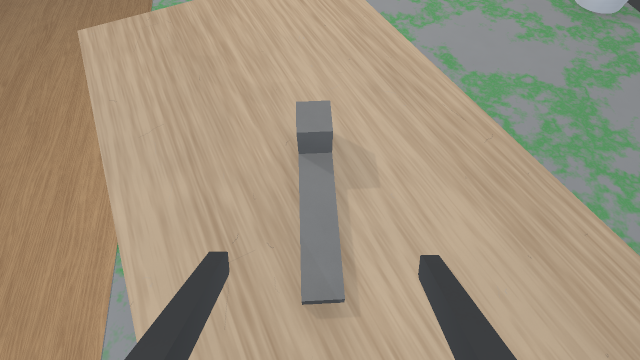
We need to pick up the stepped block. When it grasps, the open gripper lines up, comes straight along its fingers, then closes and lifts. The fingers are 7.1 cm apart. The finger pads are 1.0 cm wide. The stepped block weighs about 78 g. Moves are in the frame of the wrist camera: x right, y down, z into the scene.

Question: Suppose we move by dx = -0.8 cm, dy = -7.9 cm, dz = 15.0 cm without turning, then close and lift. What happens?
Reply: It's held firmly, and lifts cleanly.

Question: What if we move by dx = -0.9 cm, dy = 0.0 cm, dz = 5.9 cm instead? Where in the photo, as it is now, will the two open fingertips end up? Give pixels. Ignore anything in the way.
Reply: (243, 234) and (371, 236)

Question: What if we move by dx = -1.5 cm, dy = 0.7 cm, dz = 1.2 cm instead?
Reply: (199, 270) and (372, 273)

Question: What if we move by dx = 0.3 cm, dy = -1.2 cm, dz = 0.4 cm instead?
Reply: (239, 226) and (423, 229)

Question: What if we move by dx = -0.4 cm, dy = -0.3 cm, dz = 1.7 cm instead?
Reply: (230, 245) and (397, 247)

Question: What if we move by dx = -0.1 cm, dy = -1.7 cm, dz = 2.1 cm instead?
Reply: (240, 209) and (402, 212)

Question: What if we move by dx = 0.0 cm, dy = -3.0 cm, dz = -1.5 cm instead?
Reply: (216, 180) and (433, 183)
